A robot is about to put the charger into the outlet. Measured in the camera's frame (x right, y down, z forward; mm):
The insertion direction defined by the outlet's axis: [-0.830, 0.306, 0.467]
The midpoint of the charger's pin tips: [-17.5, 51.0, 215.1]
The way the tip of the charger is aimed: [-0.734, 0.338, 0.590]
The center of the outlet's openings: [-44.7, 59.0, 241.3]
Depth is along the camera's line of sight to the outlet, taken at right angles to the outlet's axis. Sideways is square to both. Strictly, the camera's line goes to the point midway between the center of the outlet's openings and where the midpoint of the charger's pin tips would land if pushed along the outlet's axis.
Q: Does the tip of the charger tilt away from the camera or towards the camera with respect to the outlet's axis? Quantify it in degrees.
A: 9 deg away
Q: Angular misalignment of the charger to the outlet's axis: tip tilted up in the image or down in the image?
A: down
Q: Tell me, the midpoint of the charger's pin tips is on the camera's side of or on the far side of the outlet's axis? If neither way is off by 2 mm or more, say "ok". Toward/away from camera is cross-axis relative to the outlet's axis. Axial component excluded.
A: camera's side
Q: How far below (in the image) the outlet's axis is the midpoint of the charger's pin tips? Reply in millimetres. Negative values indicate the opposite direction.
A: 4.1
